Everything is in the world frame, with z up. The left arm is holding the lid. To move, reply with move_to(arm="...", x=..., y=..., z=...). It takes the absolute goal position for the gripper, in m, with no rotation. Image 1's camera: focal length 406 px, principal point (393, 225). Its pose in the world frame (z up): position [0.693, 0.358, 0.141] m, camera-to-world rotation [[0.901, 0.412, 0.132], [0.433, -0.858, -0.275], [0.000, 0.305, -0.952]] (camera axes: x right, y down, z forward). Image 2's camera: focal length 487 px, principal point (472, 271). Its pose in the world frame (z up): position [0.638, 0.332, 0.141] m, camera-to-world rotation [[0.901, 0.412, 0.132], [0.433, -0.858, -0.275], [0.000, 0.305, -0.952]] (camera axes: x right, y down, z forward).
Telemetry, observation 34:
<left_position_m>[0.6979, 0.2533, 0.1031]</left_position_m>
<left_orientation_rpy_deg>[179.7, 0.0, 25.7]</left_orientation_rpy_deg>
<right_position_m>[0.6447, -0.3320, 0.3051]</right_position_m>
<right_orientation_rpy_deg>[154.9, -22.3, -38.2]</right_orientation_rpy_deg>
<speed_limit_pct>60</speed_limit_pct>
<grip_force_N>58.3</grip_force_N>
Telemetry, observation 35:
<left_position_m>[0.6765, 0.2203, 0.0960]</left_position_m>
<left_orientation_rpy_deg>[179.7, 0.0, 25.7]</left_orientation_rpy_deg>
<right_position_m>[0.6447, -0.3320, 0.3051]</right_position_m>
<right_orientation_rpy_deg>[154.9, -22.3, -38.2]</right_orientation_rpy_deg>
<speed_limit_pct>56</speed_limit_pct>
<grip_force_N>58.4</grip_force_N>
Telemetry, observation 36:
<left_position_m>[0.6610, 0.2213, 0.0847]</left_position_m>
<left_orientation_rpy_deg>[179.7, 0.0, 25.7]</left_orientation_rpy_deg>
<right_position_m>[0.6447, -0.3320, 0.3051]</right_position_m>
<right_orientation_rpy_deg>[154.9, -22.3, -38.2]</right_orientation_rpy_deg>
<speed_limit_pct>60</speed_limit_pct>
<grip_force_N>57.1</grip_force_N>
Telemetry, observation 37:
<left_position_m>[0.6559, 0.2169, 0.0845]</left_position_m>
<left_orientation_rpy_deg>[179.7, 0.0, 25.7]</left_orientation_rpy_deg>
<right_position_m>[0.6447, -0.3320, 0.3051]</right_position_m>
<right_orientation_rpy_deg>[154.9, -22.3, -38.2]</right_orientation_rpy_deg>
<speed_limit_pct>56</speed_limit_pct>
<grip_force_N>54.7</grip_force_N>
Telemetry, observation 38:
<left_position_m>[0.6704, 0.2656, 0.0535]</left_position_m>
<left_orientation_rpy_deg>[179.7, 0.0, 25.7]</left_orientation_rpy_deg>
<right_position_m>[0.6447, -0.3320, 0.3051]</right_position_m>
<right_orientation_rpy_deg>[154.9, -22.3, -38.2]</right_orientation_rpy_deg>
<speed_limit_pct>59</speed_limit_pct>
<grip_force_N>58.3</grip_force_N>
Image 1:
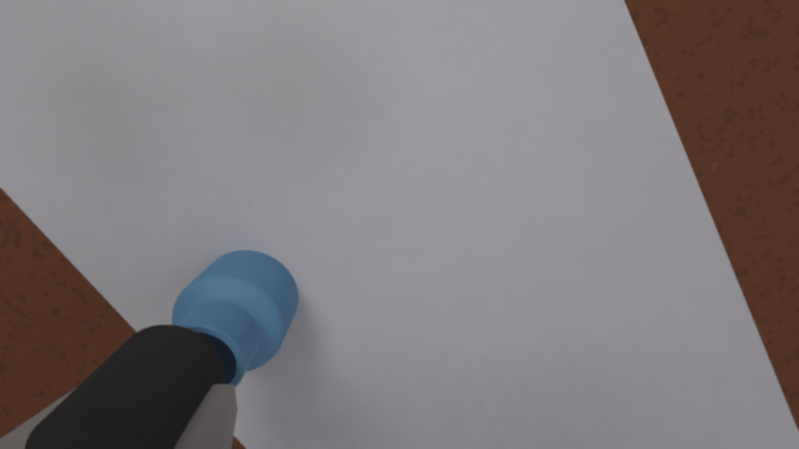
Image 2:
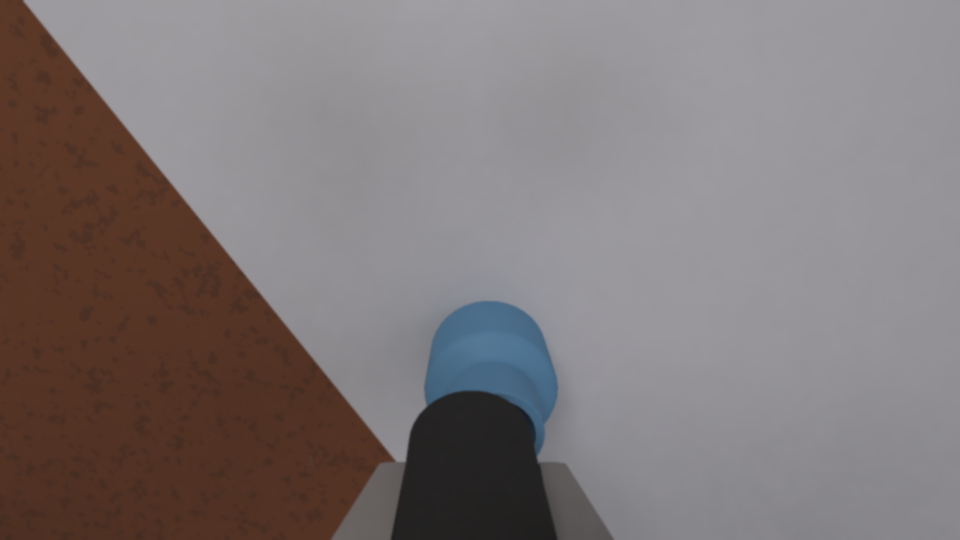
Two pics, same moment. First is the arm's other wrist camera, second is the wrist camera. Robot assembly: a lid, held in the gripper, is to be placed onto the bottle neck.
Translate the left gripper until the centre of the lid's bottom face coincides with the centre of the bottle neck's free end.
move_to(arm="left", x=0.6761, y=0.2668, z=0.0489)

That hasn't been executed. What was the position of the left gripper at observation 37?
[0.6559, 0.2169, 0.0845]
